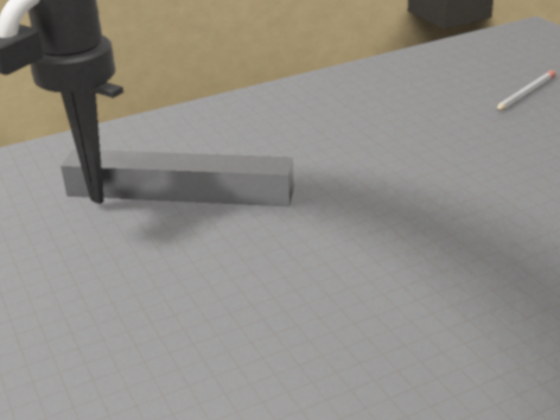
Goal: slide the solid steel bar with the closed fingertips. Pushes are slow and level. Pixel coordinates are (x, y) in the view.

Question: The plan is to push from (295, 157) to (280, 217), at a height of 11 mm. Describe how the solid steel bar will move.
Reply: It slides, and turns clockwise by about 25° (seen from above).
